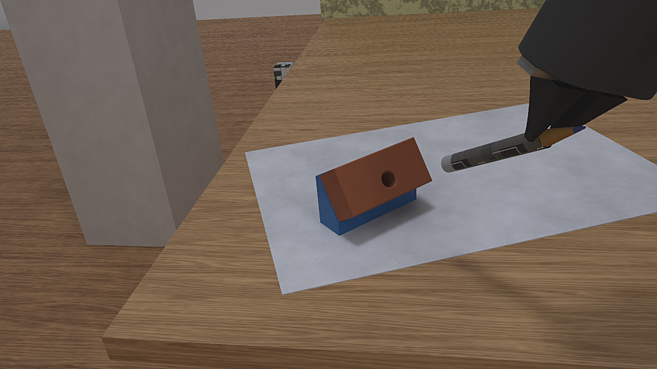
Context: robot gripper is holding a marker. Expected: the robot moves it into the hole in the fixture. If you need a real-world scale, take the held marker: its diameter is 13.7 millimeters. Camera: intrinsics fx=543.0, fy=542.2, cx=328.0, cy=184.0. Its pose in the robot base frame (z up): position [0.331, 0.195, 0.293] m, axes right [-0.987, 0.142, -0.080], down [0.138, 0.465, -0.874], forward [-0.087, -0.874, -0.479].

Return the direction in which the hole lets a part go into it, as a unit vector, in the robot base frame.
[0.38, -0.74, -0.56]
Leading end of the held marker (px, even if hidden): (446, 164)
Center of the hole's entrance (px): (389, 179)
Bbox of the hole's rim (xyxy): [382, 171, 396, 187]
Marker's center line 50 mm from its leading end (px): (492, 152)
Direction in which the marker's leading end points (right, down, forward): [-0.46, 0.14, 0.87]
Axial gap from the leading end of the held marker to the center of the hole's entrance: 86 mm
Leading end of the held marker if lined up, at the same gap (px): (446, 157)
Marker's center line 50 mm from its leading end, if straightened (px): (490, 148)
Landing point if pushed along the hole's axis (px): (389, 185)
